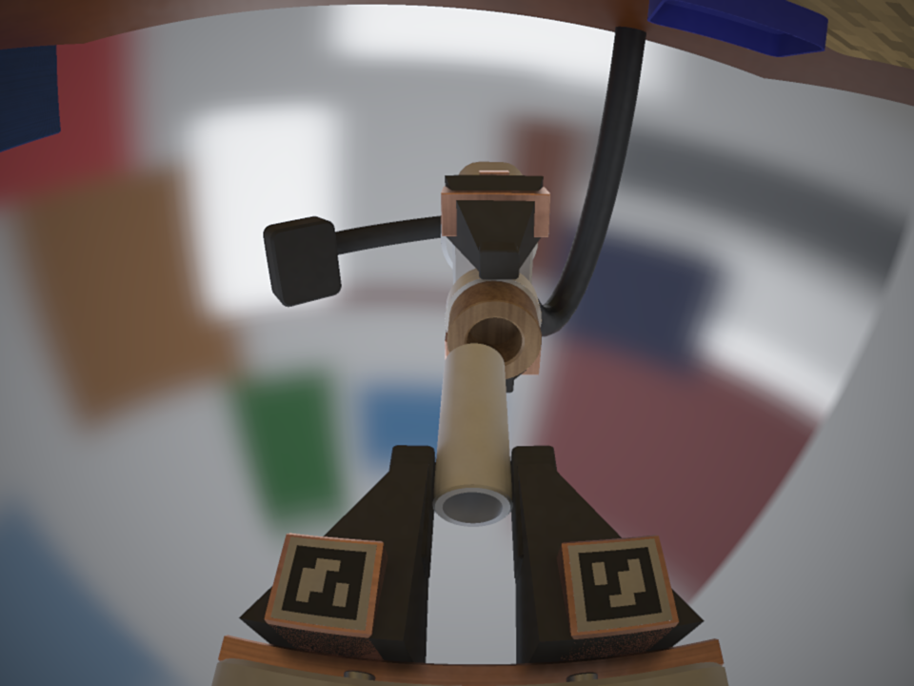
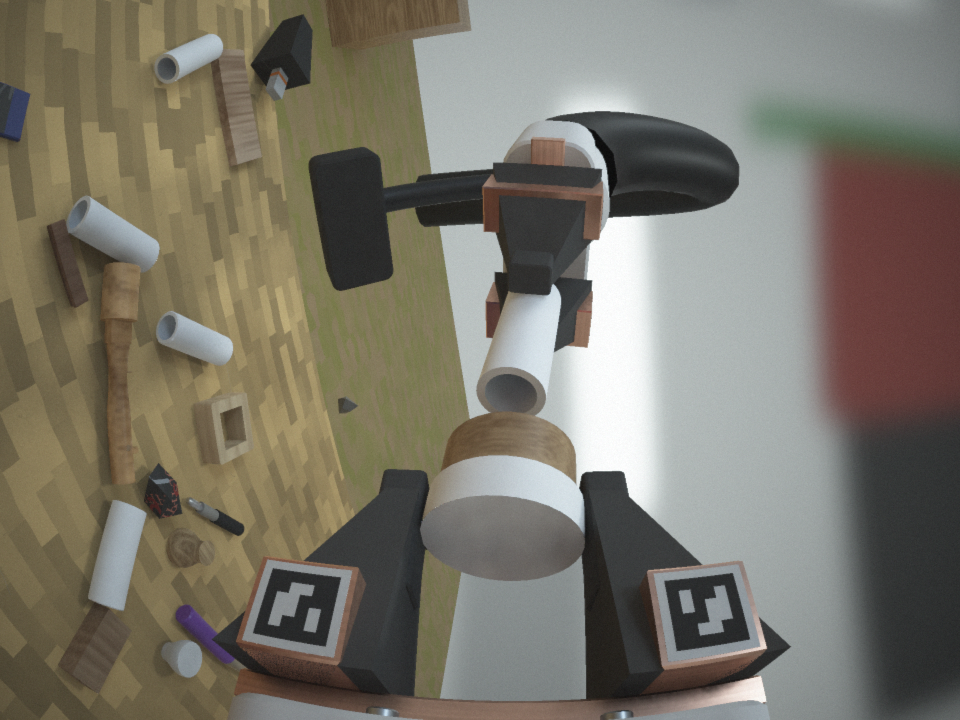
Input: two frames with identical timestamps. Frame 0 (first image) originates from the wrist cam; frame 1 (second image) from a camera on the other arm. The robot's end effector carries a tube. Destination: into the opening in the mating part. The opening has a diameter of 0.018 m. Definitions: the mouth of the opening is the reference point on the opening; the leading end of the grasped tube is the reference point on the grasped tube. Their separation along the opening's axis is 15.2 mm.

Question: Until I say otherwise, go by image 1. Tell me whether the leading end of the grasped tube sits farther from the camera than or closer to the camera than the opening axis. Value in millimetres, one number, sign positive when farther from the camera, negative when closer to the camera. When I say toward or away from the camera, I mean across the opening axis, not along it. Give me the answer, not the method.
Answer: -1.4
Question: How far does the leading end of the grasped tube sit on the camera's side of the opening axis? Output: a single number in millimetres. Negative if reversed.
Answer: 1.4
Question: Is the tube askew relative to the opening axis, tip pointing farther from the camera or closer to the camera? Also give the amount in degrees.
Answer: 5 degrees closer
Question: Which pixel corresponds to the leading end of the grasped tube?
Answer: (474, 367)
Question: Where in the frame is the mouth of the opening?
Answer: (494, 343)
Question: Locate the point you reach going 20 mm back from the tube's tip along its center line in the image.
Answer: (473, 417)
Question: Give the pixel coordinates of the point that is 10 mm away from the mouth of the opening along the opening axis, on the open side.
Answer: (495, 360)
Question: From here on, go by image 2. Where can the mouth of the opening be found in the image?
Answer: (510, 457)
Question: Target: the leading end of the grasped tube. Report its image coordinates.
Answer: (510, 394)
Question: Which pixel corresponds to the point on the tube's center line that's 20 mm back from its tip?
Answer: (522, 348)
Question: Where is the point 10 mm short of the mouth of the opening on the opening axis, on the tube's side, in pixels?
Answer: (513, 427)
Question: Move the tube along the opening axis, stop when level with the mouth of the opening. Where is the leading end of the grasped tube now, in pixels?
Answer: (506, 438)
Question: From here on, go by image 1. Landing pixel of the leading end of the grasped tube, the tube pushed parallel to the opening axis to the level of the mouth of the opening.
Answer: (474, 339)
